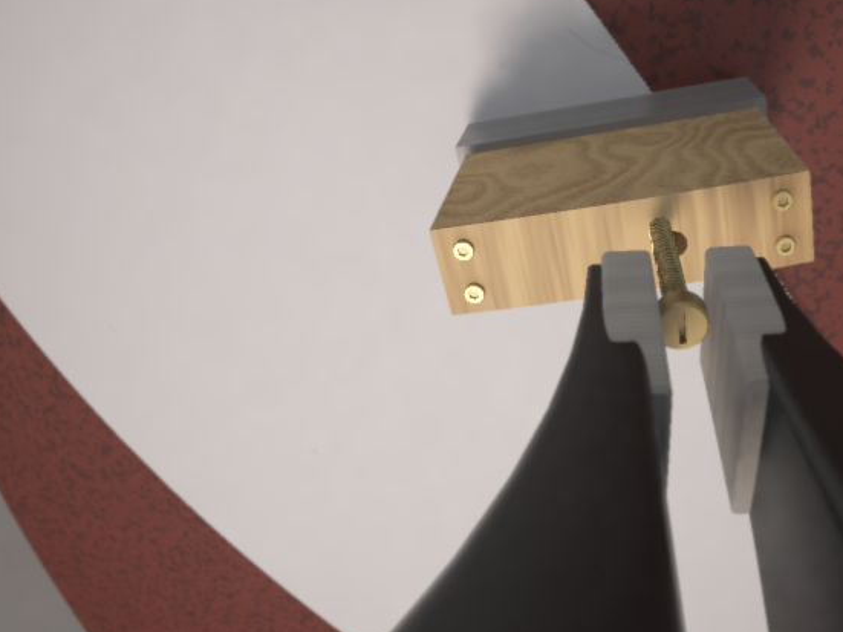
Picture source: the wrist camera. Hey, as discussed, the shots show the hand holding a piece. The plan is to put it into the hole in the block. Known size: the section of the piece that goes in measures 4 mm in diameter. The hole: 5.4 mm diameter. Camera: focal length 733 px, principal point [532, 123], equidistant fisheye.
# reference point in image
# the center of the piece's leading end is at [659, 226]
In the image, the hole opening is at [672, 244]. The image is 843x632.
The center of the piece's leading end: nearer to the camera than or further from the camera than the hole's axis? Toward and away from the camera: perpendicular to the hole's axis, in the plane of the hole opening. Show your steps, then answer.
Tip at [659, 226], hole at [672, 244]
Gap along the axis ≈ 1.1 mm
Pushed straight in, it lands at [659, 224]
Its miss has a component of 23.0 px nearer to the camera
Scale that way ≈ 5.1 px/mm
Offset = 23.0 / 5.1 = 4.5 mm
Final answer: nearer
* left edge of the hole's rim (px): [658, 248]
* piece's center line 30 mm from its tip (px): [679, 316]
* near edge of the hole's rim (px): [669, 231]
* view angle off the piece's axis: 25°
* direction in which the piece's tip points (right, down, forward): [0.07, -0.28, 0.96]
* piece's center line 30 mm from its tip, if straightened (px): [678, 317]
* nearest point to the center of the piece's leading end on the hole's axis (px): [673, 247]
